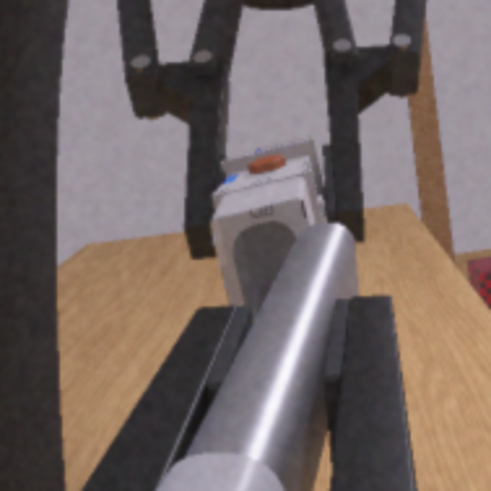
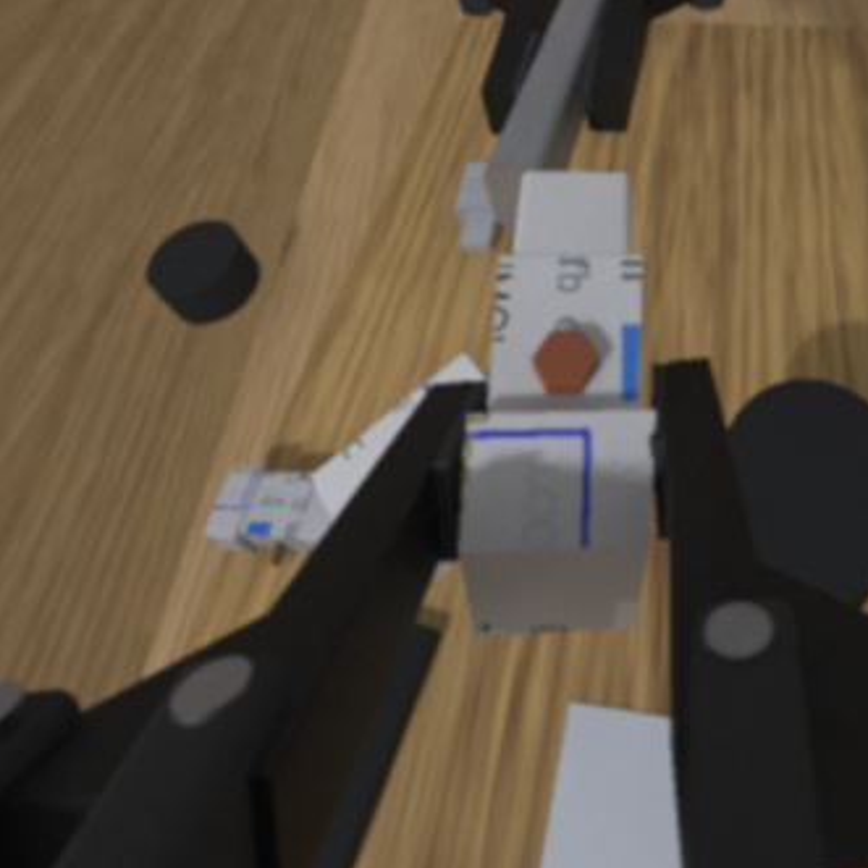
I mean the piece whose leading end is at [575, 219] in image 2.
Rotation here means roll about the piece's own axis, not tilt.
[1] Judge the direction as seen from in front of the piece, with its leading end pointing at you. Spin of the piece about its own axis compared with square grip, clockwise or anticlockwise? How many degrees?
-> anticlockwise, 8.5°
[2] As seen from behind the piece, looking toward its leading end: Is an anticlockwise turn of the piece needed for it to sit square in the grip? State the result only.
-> yes
